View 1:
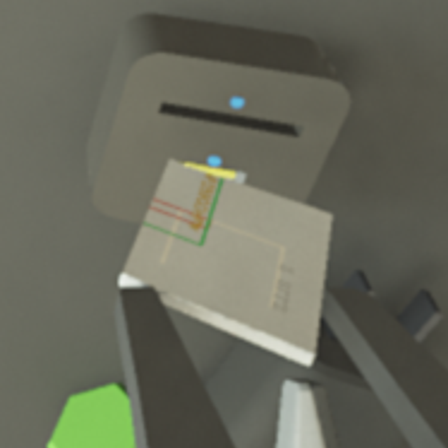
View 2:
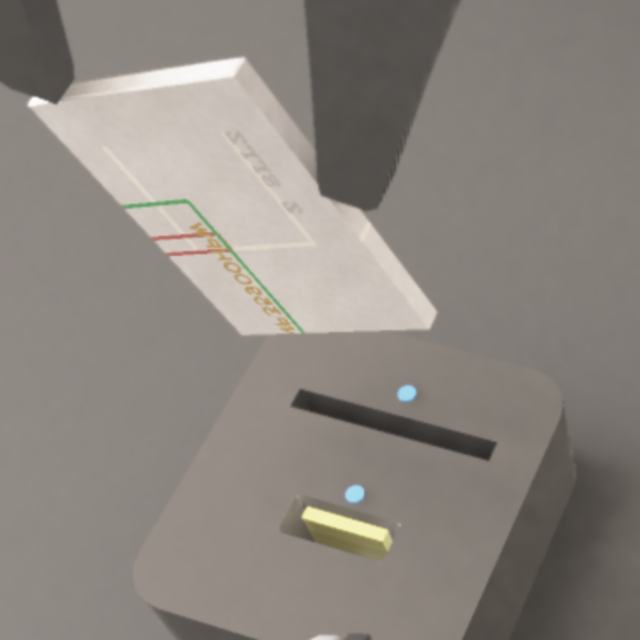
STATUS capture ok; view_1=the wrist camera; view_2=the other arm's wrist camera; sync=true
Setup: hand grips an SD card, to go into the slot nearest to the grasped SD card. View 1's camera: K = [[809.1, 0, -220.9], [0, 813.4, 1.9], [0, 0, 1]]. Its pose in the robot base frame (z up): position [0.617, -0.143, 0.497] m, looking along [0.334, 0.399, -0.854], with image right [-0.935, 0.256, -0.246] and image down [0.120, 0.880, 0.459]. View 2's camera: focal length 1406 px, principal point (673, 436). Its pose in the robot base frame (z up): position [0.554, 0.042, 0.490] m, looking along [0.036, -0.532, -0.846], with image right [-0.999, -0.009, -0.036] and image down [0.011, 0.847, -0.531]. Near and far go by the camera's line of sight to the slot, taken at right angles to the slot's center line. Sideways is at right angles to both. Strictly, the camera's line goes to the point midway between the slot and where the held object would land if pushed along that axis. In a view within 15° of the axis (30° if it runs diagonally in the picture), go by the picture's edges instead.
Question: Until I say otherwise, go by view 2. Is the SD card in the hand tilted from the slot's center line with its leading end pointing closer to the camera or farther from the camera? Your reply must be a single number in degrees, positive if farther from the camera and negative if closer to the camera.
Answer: -13.9
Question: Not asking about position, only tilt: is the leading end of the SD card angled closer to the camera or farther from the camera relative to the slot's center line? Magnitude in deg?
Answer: closer, 13.9°
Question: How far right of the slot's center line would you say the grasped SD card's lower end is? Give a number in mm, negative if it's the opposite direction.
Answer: -1.6
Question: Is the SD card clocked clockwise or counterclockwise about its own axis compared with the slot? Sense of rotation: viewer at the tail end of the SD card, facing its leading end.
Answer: counterclockwise
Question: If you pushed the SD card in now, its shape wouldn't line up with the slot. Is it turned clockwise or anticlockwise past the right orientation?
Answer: It's turned anticlockwise past it.
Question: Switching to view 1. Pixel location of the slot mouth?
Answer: (229, 119)
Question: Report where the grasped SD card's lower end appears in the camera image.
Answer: (245, 189)
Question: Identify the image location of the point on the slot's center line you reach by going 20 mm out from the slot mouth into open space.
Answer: (257, 191)
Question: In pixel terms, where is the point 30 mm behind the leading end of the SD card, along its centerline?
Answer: (213, 308)
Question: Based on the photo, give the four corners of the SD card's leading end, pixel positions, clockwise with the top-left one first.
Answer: (170, 158), (332, 213), (328, 224), (167, 168)
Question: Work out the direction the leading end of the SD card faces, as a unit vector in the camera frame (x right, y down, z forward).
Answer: [0.57, -0.38, 0.73]
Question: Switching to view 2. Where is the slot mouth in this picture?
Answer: (392, 424)
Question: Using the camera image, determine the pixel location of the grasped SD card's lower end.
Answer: (337, 325)
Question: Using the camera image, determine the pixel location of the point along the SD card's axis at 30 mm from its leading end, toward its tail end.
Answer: (146, 99)
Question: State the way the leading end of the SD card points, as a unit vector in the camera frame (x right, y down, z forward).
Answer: [0.37, 0.58, 0.73]
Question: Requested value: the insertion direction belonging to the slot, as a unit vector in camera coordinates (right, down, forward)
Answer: [0.04, 0.53, 0.85]
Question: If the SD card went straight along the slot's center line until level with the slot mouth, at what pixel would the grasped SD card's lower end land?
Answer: (378, 427)
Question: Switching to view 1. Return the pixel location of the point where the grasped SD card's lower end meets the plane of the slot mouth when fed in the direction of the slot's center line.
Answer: (220, 122)
